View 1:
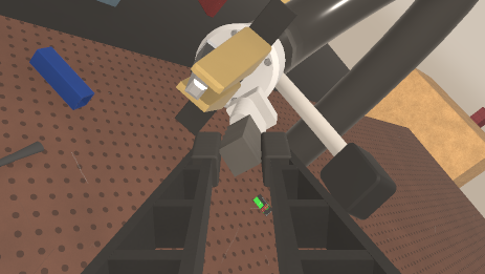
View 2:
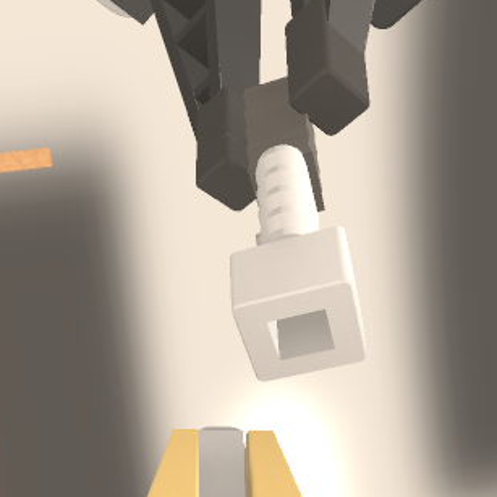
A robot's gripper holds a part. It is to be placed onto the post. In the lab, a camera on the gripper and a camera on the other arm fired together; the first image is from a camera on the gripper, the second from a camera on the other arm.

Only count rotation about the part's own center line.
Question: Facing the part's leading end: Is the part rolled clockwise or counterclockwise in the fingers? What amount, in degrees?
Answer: 32 degrees clockwise
